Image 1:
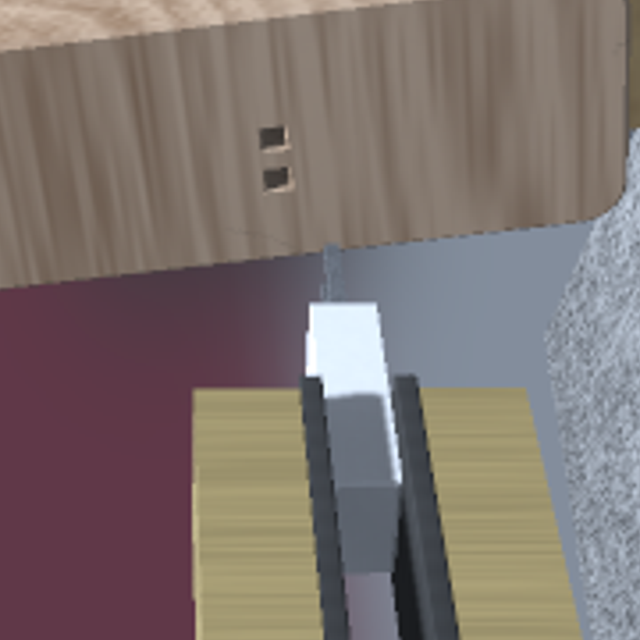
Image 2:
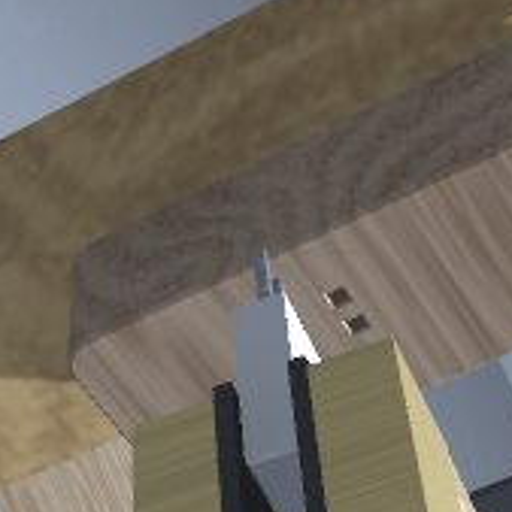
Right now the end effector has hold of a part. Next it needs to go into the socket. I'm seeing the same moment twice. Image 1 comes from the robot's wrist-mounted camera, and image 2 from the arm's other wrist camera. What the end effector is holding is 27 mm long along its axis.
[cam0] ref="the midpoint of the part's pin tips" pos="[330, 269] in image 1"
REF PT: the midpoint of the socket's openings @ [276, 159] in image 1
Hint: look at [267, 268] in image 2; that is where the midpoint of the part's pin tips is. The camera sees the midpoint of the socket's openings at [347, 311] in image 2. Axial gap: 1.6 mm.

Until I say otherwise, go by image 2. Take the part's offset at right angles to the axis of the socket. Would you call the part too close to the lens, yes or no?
Yes
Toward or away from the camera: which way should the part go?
Away from the camera
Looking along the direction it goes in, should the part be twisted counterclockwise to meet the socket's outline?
Yes.
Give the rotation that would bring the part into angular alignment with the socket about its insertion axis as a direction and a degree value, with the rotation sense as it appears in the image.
anticlockwise 7 deg
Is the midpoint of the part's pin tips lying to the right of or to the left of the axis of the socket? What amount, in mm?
6.4 mm left
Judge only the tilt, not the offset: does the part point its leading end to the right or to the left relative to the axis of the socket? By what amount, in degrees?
1° left
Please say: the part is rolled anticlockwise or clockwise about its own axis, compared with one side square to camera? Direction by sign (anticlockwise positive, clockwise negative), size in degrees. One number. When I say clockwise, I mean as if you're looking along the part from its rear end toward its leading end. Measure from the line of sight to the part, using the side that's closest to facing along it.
+17
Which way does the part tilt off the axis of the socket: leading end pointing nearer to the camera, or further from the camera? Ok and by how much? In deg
1° further
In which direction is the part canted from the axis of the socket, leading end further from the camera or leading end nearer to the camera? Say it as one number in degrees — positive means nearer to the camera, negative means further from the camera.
-1
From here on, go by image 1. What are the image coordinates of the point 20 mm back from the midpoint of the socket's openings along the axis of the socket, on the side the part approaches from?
[302, 338]
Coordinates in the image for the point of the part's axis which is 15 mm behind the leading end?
[347, 405]
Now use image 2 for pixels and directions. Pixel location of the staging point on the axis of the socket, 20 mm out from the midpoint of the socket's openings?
[369, 473]
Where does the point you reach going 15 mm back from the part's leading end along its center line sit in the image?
[282, 384]
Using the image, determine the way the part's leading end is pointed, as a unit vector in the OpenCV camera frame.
[0.00, -0.60, 0.80]
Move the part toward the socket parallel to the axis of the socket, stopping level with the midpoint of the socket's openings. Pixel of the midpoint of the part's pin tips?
[267, 256]
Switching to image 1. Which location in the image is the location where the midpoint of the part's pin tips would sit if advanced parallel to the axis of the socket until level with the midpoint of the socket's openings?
[328, 255]
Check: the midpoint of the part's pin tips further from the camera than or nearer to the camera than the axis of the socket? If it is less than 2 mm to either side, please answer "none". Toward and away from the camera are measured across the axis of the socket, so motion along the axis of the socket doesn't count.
Further
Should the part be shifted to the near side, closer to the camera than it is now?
Yes
